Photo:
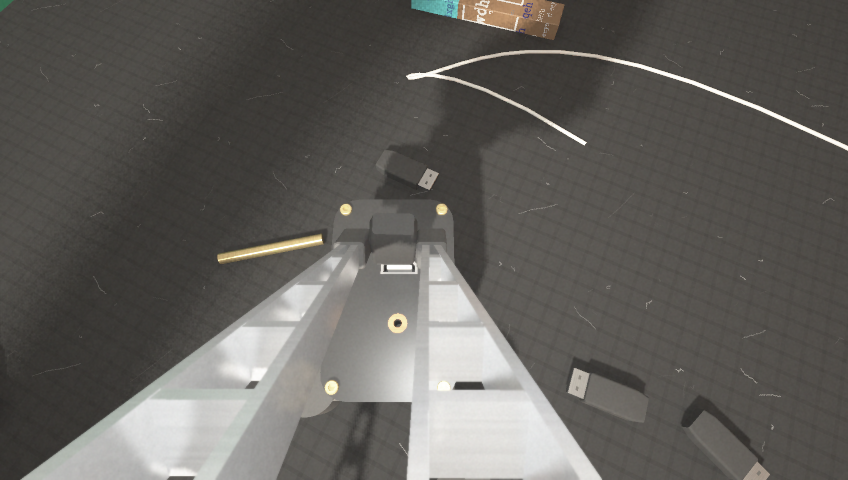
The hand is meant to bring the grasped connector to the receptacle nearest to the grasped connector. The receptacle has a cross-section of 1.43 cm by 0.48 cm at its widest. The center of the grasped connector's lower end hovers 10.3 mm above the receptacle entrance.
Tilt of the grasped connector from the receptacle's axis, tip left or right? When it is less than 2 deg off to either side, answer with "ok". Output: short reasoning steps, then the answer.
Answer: Tip at [393, 260]
30 mm back along its center line: [393, 235]
If it were straight, that would be at [386, 234]
The difference has a component of 6.5 px right
At about 2.8 px/mm, that's 6.5 / 2.8 = 2.3 mm
Its tail end leans asin(2.3 / 30) = 4° that way, so its tip points left
Final answer: left
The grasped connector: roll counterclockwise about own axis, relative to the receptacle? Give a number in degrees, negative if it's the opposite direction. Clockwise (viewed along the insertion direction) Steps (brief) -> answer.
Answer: Across its tip, its midline runs from [377, 259] to [410, 260]
Matched to the receptacle, that would run from [377, 259] to [410, 260]
So it's rolled about 0°
Final answer: 0
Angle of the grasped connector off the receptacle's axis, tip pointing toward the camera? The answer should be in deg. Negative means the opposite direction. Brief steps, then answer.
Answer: Tip at [393, 260]
30 mm back along its center line: [393, 235]
If it were straight, that would be at [386, 234]
The difference has a component of 1.9 px toward the camera
At about 2.59 px/mm, that's 1.9 / 2.59 = 0.7 mm
Its tail end leans asin(0.7 / 30) = 1° that way, so its tip points away from the camera
Final answer: -1
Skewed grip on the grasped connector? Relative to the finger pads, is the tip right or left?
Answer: left
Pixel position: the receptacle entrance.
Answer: [399, 266]
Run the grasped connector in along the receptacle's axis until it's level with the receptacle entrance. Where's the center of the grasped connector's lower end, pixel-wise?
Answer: [395, 266]
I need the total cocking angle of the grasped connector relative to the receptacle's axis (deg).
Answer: 5 deg
